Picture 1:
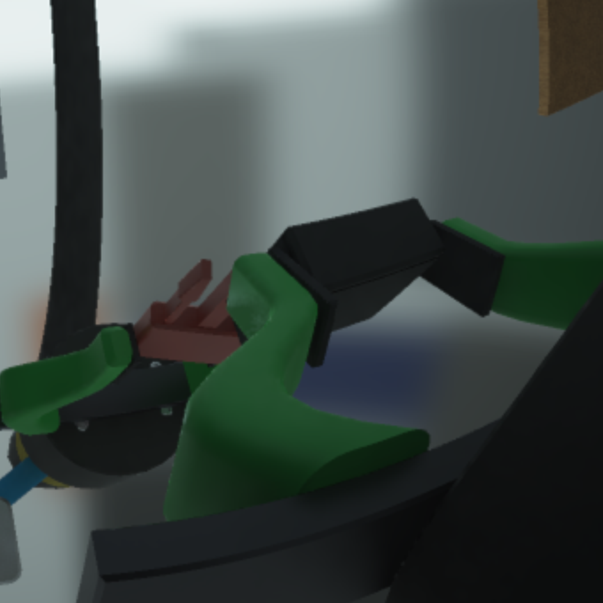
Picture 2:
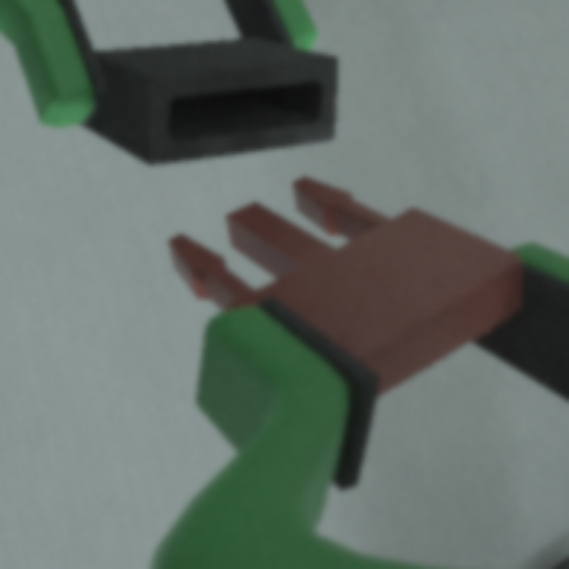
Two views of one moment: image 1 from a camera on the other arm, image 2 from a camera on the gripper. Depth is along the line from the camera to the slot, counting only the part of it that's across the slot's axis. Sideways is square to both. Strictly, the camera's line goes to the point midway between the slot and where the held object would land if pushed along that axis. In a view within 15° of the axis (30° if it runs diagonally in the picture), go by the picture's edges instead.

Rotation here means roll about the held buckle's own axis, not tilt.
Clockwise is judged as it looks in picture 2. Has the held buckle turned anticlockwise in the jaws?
Yes

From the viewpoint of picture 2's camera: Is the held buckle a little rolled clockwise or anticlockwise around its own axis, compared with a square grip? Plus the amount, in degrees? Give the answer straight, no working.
Anticlockwise, 17°
